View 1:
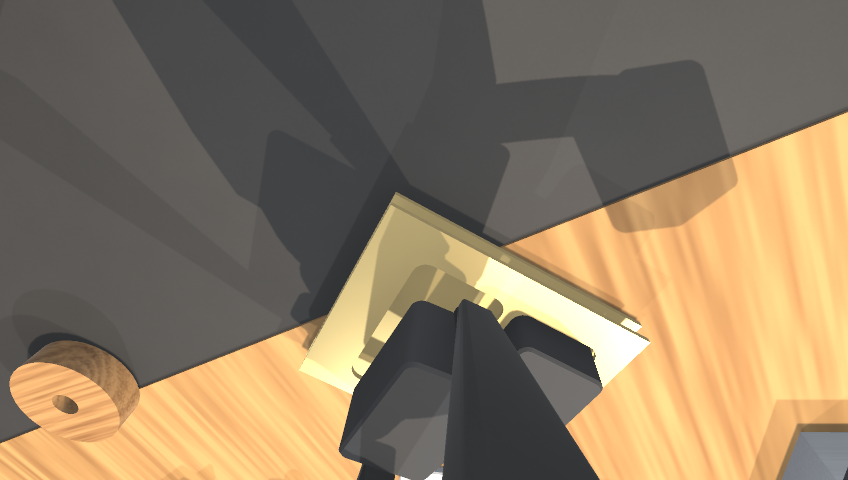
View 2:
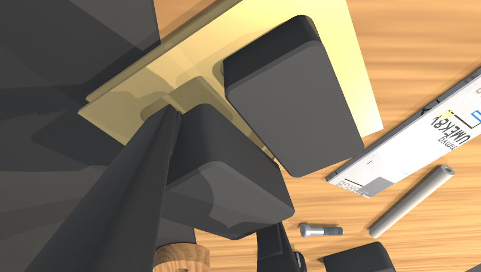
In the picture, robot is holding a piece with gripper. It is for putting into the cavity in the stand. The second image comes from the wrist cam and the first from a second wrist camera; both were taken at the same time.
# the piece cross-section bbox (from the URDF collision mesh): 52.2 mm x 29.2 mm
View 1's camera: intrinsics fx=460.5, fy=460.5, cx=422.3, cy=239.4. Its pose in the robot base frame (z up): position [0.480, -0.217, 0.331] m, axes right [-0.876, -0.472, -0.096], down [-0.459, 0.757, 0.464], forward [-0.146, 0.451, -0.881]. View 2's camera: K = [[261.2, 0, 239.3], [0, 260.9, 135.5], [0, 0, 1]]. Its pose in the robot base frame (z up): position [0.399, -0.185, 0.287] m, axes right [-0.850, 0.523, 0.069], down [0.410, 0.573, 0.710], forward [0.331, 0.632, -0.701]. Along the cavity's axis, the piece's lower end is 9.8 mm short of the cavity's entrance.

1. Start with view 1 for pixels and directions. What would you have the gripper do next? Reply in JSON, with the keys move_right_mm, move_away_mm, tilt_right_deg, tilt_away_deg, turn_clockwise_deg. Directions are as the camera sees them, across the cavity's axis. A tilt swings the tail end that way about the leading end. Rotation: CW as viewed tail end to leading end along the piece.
{"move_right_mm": -1.1, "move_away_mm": -0.7, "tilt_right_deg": -1, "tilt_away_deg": -9, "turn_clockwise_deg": 2}
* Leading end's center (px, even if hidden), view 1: x=423, y=364
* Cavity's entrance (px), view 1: x=423, y=341
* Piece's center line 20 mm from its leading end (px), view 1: x=416, y=423
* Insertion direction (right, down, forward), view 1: [0.10, -0.46, 0.88]
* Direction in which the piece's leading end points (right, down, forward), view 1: [0.10, -0.60, 0.80]
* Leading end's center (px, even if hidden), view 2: x=217, y=156
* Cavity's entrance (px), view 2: x=214, y=139
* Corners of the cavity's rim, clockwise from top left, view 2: x=134, y=114, x=205, y=70, x=278, y=159, x=220, y=183
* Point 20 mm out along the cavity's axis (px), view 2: x=214, y=180
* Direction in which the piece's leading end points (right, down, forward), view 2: [-0.20, -0.75, 0.63]
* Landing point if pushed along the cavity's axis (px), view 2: x=217, y=138
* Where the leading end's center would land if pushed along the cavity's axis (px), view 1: x=426, y=344
